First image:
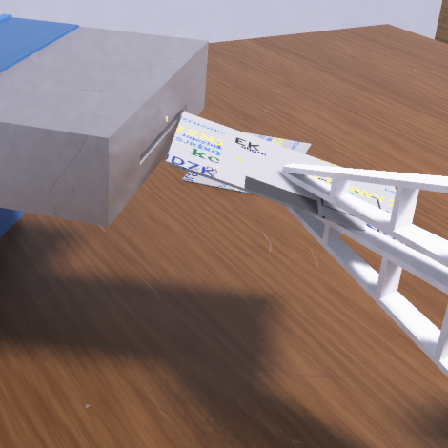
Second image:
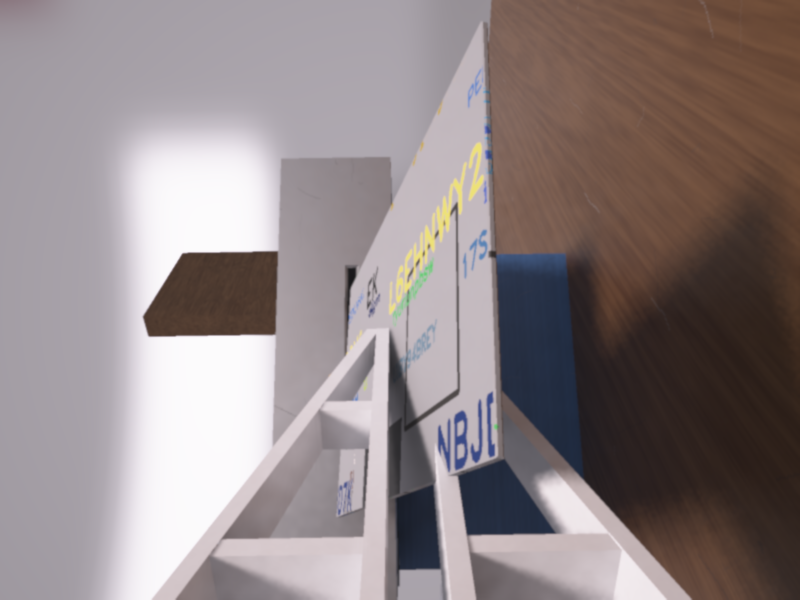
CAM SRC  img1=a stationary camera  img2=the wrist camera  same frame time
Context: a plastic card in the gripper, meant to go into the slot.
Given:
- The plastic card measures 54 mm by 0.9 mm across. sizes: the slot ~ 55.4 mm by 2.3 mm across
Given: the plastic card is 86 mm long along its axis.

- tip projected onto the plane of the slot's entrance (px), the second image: [347, 396]
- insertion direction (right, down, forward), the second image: [0.00, 0.23, 0.97]
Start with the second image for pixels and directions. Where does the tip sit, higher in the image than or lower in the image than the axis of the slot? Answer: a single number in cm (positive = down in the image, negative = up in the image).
+0.46
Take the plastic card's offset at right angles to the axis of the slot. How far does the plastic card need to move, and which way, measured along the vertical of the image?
4.6 mm toward the top
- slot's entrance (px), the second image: [351, 377]
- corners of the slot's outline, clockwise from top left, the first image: [186, 104], [186, 110], [140, 162], [141, 156]
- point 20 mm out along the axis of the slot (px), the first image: [219, 139]
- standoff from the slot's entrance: 0.47 cm
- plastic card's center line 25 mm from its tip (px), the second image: [369, 364]
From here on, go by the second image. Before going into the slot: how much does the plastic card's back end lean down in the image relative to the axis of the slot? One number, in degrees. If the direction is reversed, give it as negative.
-9
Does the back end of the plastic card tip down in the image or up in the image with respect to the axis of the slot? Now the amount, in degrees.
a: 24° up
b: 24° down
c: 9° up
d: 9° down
c
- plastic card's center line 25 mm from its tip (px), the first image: [241, 158]
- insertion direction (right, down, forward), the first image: [-0.95, -0.18, 0.26]
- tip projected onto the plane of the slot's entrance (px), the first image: [161, 133]
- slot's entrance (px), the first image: [165, 131]
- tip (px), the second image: [345, 394]
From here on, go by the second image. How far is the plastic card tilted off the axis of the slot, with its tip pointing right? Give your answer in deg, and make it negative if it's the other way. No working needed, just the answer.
-15
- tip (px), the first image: [174, 134]
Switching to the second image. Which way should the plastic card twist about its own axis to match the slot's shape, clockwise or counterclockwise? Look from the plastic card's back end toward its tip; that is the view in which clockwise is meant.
counterclockwise
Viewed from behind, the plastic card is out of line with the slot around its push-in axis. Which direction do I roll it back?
Counterclockwise
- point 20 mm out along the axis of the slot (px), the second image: [344, 366]
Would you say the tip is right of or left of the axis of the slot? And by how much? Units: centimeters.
0.09 cm left
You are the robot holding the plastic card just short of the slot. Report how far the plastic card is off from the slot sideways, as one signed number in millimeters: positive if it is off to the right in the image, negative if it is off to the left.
-0.9 mm
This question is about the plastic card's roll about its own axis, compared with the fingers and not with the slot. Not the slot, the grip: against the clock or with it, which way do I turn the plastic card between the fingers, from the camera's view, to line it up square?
against
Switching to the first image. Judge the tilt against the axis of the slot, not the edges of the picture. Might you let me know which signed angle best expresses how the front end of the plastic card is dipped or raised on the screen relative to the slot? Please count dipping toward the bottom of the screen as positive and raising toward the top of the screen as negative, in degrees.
-11°
